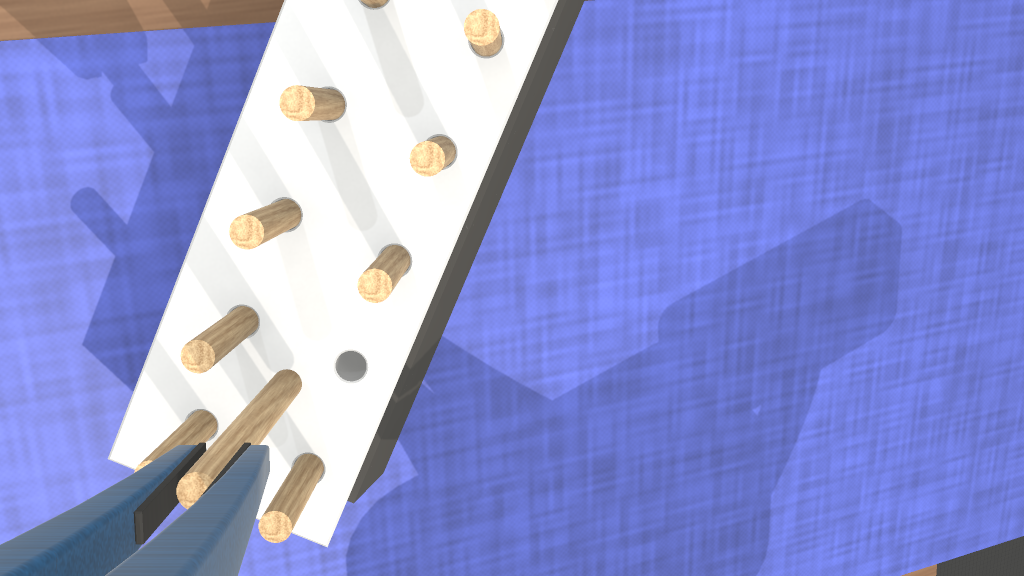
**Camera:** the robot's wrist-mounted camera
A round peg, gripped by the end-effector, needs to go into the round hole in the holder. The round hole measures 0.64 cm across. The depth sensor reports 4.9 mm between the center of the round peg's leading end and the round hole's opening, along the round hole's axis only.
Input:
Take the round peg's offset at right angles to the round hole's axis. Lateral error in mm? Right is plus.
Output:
-12 mm

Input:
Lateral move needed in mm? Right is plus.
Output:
12 mm

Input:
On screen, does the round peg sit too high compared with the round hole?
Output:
No

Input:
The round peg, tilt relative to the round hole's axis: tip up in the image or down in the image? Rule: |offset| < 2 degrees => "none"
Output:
none

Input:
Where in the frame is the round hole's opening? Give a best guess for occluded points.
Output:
[350, 366]

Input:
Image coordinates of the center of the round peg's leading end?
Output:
[287, 383]

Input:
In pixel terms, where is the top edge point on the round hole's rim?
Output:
[350, 351]

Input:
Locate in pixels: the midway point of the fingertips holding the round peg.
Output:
[225, 455]

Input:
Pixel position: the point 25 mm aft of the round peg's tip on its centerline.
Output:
[259, 417]

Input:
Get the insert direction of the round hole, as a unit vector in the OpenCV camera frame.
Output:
[0.00, -0.15, 0.99]

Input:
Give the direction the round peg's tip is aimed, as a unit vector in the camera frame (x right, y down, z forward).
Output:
[0.00, -0.15, 0.99]

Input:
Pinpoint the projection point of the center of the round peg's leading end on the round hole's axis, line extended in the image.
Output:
[347, 371]

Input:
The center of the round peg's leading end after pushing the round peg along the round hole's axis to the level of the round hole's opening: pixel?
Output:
[291, 378]
